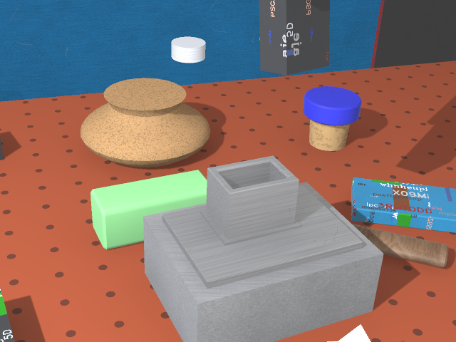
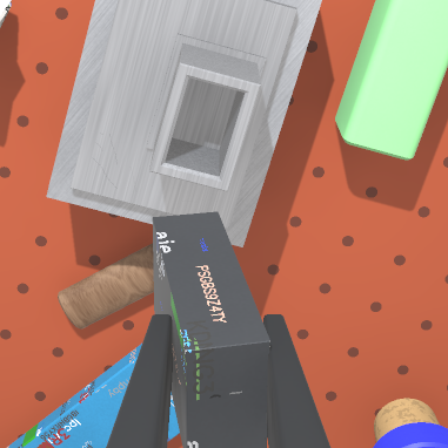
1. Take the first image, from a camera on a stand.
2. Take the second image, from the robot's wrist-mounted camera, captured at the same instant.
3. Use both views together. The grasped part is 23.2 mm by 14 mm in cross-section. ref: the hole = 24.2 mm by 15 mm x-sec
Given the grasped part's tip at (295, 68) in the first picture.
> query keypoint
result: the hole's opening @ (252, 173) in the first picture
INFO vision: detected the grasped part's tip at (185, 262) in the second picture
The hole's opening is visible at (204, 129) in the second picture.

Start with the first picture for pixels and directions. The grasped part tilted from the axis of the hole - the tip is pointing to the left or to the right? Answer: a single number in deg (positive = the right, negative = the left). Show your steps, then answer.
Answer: Tip at (295, 68)
20 mm back along its center line: (294, 15)
If it were straight, that would be at (300, 17)
The difference has a component of 5.1 px to the left
At about 2.7 px/mm, that's 5.1 / 2.7 = 1.9 mm
Its rear end leans asin(1.9 / 20) = 5° that way, so its tip points to the right
Answer: 5
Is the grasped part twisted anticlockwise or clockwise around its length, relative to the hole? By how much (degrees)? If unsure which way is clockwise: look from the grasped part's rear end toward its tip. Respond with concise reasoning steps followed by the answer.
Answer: Across its tip, its midline runs from (282, 66) to (308, 70)
Matched to the hole, that would run from (286, 65) to (304, 71)
So it's rolled about 16° anticlockwise
Answer: 16° anticlockwise
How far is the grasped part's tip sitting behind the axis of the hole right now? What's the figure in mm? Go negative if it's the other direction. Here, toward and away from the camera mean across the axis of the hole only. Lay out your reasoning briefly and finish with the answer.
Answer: The first picture: tip at (295, 68), hole at (252, 173)
The second picture: tip at (185, 262), hole at (204, 129)
Let g be the gap along the axis, d the offset away from the first picture's camera, and s the offset to the right in the first picture
s ≈ 13.1 mm
In the first picture it looks 41.3 mm out along the axis: 0.87 g + 0.49 d - 0.01 s = 41.3
In the second picture it looks -2.9 mm across the axis (right is positive): 0.72 d - 0.69 s = -2.9
Solving: g = 42.8 mm, d = 8.5 mm
Answer: 8.5
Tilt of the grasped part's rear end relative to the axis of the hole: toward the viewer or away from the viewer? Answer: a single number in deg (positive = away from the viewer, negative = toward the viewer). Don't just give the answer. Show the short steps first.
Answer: Tip at (295, 68)
20 mm back along its center line: (294, 15)
If it were straight, that would be at (300, 17)
The difference has a component of 2.7 px away from the viewer
At about 0.78 px/mm, that's 2.7 / 0.78 = 3.5 mm
Its rear end leans asin(3.5 / 20) = 10° that way, so its tip points toward the viewer
Answer: 10
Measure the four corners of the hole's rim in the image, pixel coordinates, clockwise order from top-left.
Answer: (218, 169), (270, 159), (287, 176), (233, 187)
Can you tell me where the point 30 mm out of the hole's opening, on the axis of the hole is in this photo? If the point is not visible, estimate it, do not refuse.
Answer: (257, 105)
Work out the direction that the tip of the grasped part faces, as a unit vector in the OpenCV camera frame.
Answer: [0.04, 0.94, 0.33]
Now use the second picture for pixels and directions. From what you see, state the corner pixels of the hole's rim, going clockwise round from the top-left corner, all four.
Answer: (188, 78), (245, 93), (219, 178), (164, 163)
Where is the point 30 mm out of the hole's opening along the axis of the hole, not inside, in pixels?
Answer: (202, 173)
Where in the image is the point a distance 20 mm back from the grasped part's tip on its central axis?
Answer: (201, 316)
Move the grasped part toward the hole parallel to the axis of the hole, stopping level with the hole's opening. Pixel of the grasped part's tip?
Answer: (191, 183)
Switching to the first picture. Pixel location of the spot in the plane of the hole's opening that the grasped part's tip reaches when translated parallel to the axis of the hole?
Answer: (285, 165)
